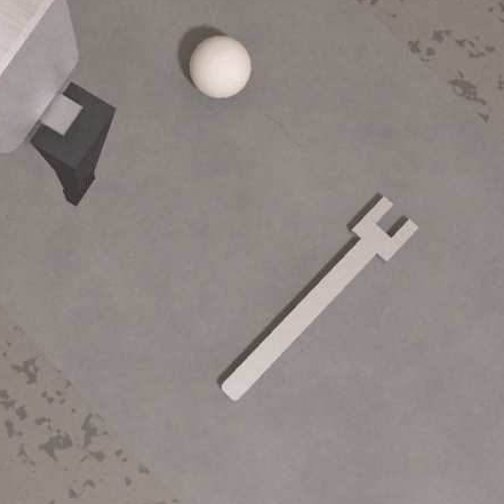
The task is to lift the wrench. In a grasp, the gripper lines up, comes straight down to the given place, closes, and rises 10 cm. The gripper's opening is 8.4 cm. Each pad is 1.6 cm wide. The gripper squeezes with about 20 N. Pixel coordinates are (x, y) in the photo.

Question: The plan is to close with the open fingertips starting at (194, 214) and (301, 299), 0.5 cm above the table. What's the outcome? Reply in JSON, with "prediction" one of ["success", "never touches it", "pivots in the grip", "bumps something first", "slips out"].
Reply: {"prediction": "bumps something first"}
